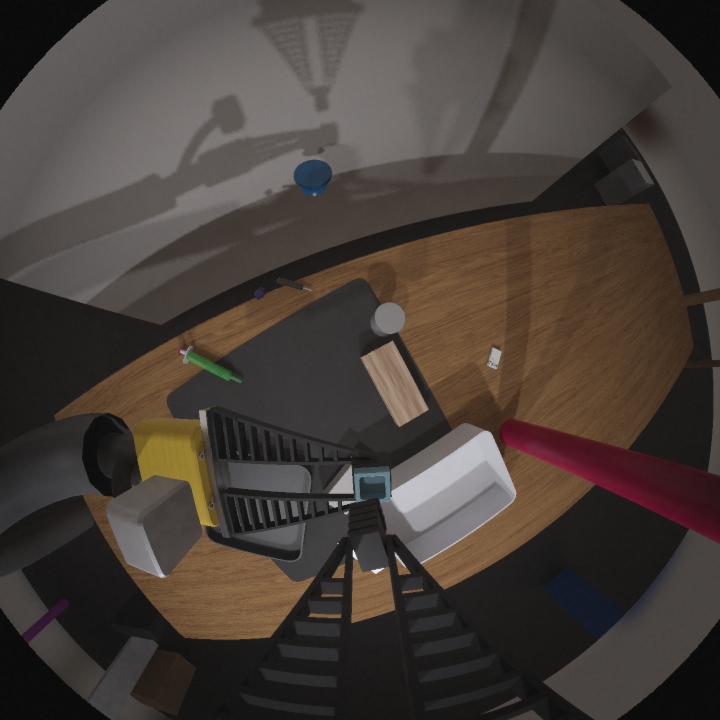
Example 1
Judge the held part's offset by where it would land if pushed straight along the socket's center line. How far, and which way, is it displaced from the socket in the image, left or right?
3 mm left
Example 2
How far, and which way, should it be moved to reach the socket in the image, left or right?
3 mm right
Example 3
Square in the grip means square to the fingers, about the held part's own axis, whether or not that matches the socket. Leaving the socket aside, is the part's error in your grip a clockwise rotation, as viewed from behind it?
No
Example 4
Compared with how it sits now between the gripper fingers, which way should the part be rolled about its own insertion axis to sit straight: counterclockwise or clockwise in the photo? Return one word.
clockwise
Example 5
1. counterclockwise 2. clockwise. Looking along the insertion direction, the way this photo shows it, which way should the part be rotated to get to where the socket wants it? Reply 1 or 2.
2
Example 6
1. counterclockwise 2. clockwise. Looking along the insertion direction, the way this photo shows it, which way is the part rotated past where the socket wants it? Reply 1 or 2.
1
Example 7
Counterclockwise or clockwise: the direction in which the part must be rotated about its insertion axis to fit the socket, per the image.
clockwise
